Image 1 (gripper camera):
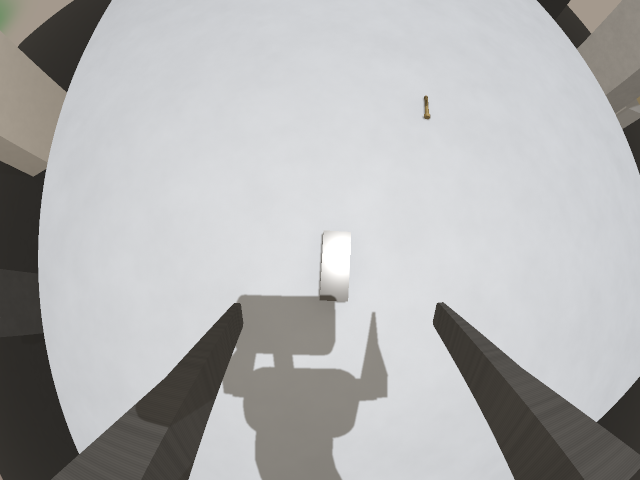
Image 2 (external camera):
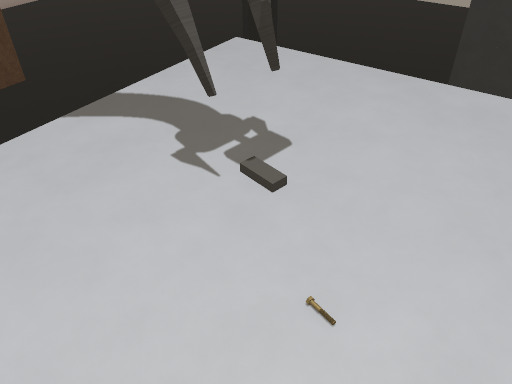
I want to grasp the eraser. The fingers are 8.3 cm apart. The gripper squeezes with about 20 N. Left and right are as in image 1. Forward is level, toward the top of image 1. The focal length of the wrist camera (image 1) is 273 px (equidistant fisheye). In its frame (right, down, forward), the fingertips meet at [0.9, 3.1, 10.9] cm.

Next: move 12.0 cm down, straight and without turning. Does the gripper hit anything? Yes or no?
Yes

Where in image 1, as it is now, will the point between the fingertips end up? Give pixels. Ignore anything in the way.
[328, 300]

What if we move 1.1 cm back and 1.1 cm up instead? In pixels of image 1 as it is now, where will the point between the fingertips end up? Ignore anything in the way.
[343, 347]

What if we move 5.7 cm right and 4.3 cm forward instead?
[459, 217]

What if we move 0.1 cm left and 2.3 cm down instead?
[334, 311]

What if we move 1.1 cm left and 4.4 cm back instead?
[314, 411]

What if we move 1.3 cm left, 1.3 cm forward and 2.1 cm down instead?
[310, 285]

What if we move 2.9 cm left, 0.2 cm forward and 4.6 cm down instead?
[284, 302]

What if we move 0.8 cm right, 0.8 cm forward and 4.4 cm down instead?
[347, 293]

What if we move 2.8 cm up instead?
[349, 326]
